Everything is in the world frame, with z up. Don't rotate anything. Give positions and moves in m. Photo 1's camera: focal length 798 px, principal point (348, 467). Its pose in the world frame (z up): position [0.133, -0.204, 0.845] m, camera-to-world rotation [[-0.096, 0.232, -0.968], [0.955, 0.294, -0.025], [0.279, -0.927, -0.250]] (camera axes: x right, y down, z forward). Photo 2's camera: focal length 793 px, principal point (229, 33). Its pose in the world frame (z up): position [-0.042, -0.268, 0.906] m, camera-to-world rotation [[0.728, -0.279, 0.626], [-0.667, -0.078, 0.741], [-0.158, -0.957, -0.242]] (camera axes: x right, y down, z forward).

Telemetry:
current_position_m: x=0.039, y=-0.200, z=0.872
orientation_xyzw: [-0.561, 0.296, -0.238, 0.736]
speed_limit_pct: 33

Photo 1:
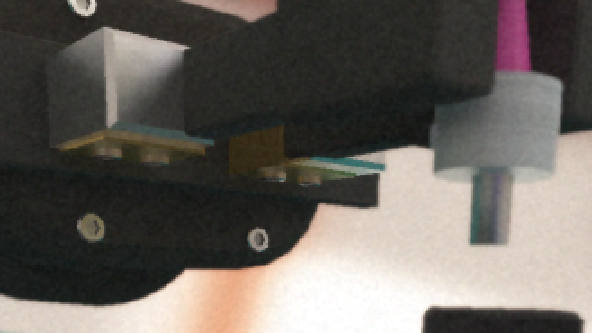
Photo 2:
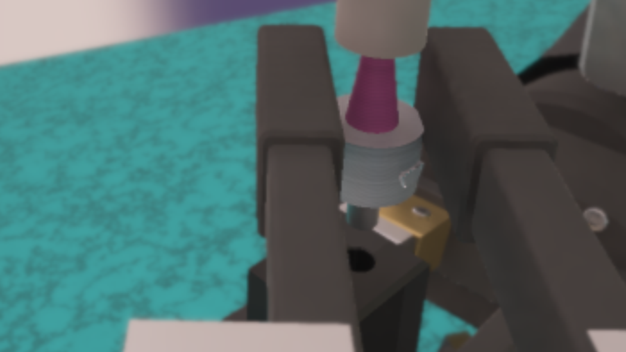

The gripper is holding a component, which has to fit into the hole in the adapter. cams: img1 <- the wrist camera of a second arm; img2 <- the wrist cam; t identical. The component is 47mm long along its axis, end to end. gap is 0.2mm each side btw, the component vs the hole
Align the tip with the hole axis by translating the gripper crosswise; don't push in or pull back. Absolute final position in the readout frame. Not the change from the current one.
x=0.039, y=-0.200, z=0.872
